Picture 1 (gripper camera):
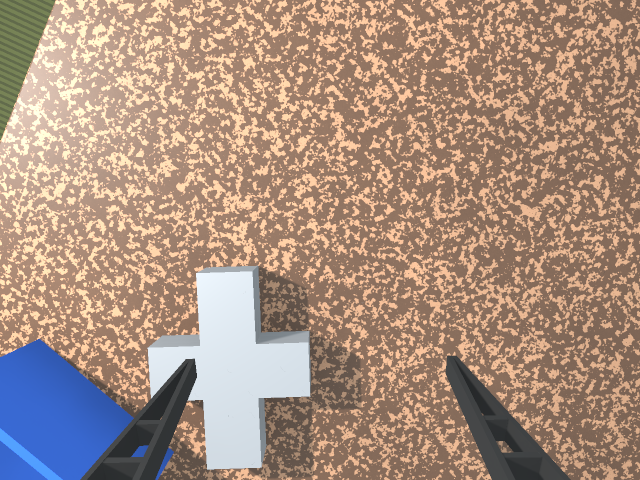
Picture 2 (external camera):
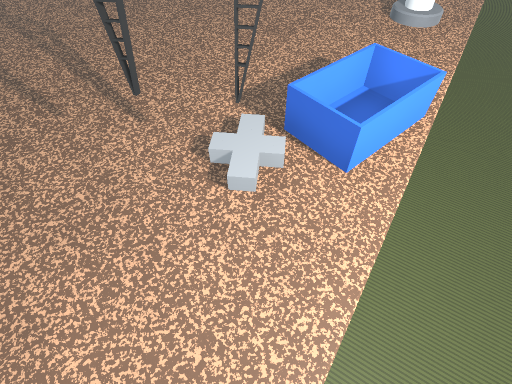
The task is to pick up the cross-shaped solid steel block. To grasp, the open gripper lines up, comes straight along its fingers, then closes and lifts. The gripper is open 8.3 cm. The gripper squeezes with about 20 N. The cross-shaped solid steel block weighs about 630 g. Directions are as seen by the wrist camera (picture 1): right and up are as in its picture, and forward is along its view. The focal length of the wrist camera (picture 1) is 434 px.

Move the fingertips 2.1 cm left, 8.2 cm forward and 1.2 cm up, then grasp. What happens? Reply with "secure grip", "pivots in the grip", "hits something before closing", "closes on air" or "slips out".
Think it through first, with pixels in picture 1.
Open fingertips: (199, 297) and (359, 295)
Their height above the table: 0.4 cm
Way in: clear.
The fingers overlap it by 1.7 cm from their tips.
Width at the pads: 3.1 cm
Once gripped, the pads press on it about 15° from head-on.
Weight: about 630 g
Center of mass: (233, 364)
That's more twist than the pads can resist.
Answer: pivots in the grip

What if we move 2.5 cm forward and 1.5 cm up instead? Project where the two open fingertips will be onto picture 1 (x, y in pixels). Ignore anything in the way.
(214, 309) and (427, 306)

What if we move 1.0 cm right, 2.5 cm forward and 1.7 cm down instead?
(238, 392) and (452, 389)

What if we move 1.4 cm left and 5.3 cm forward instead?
(198, 333) and (381, 331)

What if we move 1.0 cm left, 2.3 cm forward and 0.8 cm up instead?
(186, 330) and (401, 327)

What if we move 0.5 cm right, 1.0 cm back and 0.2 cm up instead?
(204, 370) and (472, 366)

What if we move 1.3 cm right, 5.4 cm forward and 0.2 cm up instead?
(258, 327) and (440, 325)

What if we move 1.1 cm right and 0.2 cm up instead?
(229, 360) and (479, 357)
